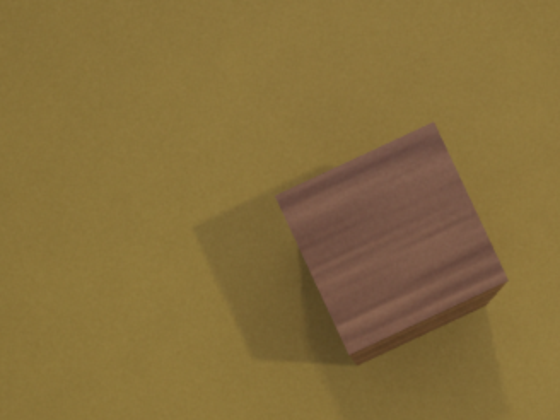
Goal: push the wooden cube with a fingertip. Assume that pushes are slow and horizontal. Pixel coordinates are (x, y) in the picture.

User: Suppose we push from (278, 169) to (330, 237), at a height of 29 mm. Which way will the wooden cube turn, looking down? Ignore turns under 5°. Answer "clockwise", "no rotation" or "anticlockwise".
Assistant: anticlockwise
